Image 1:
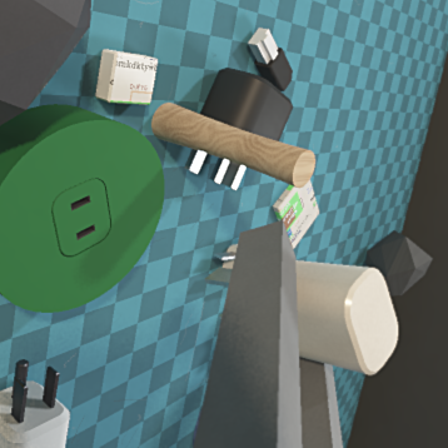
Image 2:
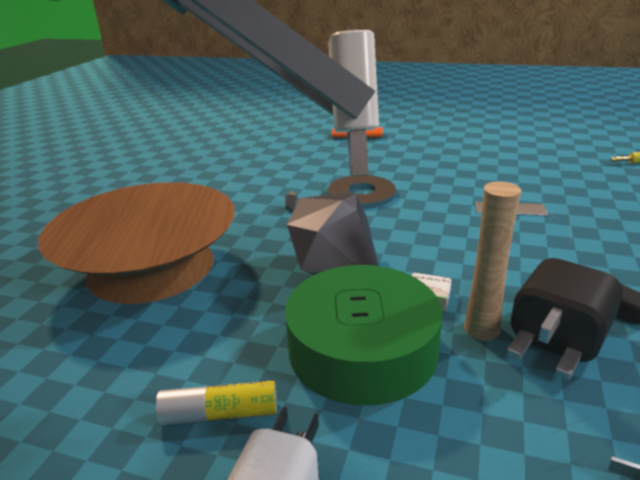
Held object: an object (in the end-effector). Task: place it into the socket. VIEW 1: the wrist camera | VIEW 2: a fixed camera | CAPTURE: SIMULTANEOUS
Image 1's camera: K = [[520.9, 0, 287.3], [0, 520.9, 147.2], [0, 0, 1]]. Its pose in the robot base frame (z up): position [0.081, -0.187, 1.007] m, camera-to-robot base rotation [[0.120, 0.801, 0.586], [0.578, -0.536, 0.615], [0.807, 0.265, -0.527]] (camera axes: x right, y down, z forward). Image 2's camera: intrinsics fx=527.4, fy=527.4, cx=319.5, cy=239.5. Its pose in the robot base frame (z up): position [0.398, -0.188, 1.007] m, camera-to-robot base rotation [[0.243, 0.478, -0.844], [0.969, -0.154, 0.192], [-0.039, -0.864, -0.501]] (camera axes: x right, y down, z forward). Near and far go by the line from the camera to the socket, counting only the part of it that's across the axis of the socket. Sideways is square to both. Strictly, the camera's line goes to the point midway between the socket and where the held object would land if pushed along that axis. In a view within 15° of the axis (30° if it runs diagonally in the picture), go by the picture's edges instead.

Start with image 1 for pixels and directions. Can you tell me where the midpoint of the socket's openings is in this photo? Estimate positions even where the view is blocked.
(83, 217)
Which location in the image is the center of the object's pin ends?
(219, 293)
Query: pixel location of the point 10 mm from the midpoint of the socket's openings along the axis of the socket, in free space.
(100, 227)
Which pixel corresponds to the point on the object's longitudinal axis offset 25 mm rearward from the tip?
(280, 304)
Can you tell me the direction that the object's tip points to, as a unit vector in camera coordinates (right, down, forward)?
[-0.74, 0.07, 0.67]
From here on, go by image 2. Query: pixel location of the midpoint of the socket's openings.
(359, 306)
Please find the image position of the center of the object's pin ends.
(358, 175)
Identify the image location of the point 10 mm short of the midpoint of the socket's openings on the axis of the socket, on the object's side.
(358, 289)
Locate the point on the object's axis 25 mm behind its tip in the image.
(355, 113)
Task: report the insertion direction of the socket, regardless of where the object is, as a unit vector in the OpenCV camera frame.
[0.04, 0.86, 0.50]
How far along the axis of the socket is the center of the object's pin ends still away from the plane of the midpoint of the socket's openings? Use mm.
67.7 mm
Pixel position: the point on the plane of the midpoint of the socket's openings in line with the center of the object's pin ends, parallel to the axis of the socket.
(359, 306)
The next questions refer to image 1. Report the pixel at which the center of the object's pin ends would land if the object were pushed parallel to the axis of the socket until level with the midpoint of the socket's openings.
(83, 217)
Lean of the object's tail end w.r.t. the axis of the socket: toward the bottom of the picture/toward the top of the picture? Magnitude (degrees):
12° up
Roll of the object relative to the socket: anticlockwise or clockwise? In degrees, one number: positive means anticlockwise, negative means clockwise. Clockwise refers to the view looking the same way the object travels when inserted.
+3
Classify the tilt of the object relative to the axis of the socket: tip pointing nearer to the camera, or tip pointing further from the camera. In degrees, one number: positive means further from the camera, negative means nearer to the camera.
+18
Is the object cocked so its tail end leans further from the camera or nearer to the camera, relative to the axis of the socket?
nearer
